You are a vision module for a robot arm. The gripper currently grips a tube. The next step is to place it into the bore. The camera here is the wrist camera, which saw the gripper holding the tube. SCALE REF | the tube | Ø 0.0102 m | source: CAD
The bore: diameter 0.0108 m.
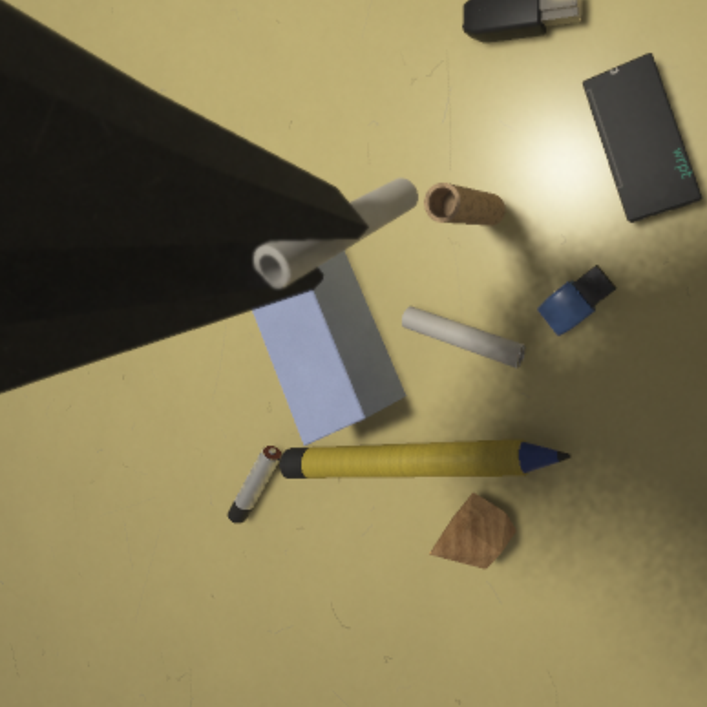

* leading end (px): [403, 194]
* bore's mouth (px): [441, 202]
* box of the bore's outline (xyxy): [428, 187, 455, 217]
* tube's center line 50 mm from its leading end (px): [288, 258]
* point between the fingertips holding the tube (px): [329, 239]
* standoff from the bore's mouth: 27.4 mm
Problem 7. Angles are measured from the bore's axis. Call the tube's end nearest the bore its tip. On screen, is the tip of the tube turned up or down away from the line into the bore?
up
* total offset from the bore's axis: 0.8 mm
